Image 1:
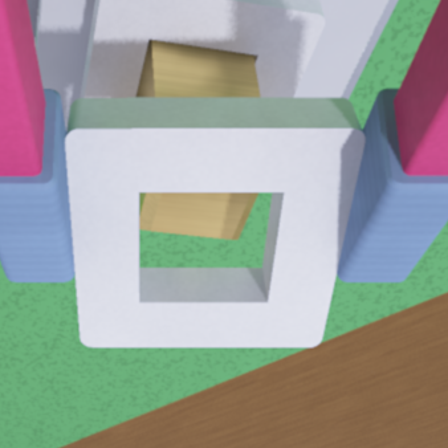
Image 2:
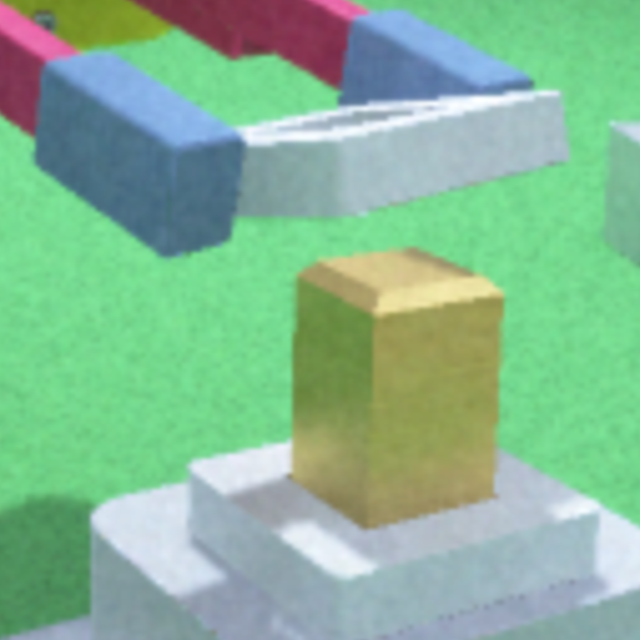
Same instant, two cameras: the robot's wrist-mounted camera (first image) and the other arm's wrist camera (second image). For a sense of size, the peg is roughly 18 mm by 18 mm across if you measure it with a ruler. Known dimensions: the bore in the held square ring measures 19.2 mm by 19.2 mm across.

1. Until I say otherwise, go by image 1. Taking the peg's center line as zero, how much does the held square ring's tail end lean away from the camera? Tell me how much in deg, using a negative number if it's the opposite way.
-12

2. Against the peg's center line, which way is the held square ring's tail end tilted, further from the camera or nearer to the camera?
Nearer

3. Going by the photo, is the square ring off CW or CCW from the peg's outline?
It's off 11° CCW.

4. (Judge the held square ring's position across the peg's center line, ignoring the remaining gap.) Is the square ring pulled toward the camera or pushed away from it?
pulled

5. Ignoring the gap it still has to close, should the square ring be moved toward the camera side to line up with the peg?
No

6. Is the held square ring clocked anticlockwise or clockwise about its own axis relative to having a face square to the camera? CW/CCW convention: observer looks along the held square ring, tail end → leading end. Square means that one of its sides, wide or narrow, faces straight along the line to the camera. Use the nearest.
Clockwise
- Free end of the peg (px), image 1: (202,206)
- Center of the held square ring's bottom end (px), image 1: (203,216)
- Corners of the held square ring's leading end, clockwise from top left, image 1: (69,96), (355,96), (311,311), (84,311)
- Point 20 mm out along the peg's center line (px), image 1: (212,306)
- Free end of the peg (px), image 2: (399,268)
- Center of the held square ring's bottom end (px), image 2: (358,190)
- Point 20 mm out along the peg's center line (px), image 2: (405,103)
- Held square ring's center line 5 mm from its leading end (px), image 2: (352,149)
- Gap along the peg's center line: 8.3 mm
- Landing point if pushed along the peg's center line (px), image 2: (356,257)
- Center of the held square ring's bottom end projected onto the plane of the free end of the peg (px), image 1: (199,175)

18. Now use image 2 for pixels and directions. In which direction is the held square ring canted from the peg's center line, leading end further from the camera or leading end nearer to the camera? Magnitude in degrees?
Nearer, 8°

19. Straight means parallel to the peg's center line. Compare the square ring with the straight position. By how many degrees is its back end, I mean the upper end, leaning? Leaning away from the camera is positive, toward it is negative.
+8°
